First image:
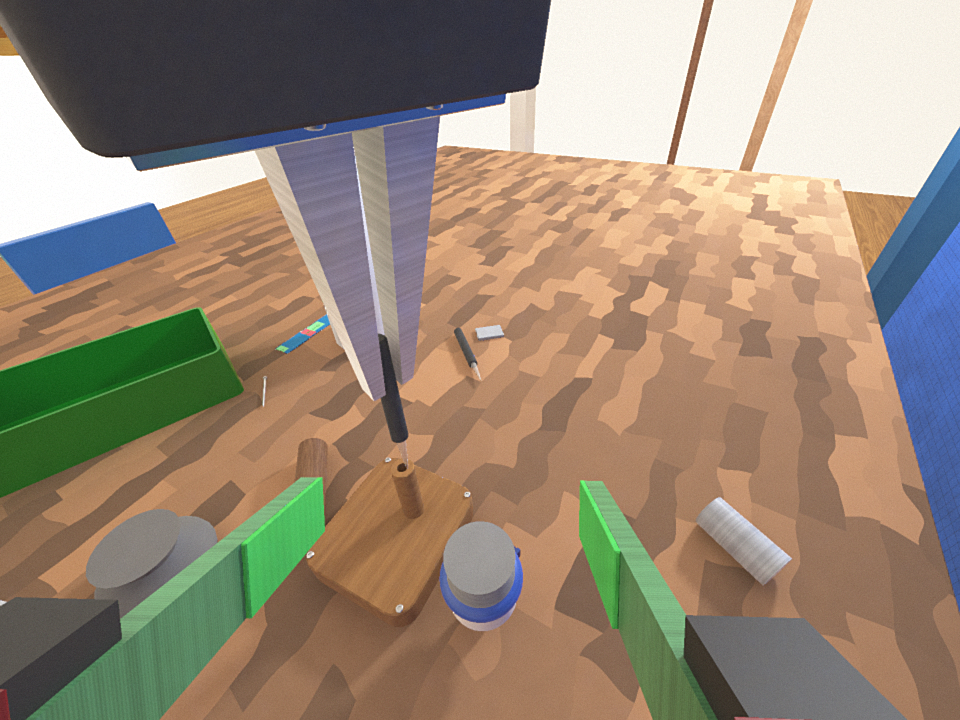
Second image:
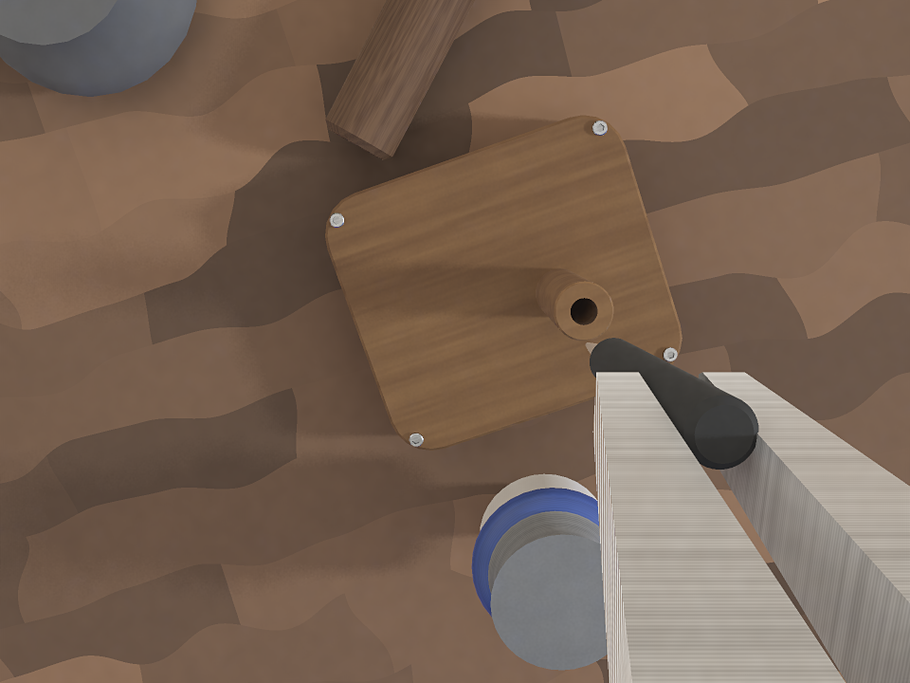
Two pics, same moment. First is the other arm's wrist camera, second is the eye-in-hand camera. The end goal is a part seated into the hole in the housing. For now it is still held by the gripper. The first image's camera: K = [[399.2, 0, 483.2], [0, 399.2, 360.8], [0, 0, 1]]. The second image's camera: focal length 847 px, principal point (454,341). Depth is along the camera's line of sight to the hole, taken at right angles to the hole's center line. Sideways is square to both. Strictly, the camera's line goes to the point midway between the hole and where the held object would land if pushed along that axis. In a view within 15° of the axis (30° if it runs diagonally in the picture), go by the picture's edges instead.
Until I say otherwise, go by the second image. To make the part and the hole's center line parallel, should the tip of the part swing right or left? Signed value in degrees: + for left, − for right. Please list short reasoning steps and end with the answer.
Tip at (587,344)
50 mm back along its center line: (644,381)
If it were straight, that would be at (634,391)
The difference has a component of 9.1 px right
At about 6.06 px/mm, that's 9.1 / 6.06 = 1.5 mm
Its rear end leans asin(1.5 / 50) = 2° that way, so its tip points left
Answer: -2
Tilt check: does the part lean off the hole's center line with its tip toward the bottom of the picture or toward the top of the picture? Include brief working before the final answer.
Tip at (587,344)
50 mm back along its center line: (644,381)
If it were straight, that would be at (634,391)
The difference has a component of 9.6 px toward the top of the picture
At about 5.95 px/mm, that's 9.6 / 5.95 = 1.6 mm
Its rear end leans asin(1.6 / 50) = 2° that way, so its tip points toward the bottom of the picture
Answer: Down
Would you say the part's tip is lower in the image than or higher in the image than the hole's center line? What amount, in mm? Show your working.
Tip at (587,344), hole at (584,311)
Gap along the axis ≈ 5.8 mm
Pushed straight in, it lands at (583,341)
Its miss has a component of 29.4 px toward the bottom of the picture
Scale that way ≈ 4.32 px/mm
Offset = 29.4 / 4.32 = 6.8 mm
Answer: Lower, 6.8 mm
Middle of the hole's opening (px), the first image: (402,467)
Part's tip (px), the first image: (407,468)
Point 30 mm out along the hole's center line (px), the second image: (607,329)
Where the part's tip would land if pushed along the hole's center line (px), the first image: (409,474)
